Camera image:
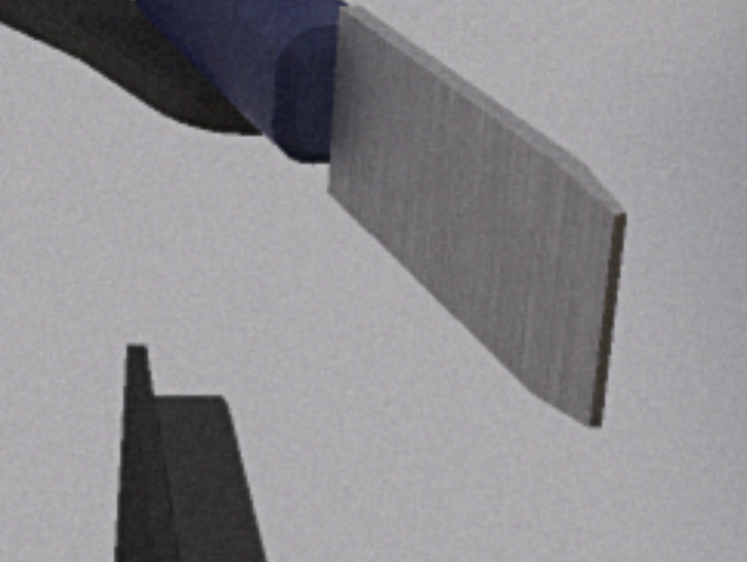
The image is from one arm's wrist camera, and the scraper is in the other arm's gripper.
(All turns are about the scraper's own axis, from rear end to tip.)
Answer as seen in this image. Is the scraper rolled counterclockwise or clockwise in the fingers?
Counterclockwise
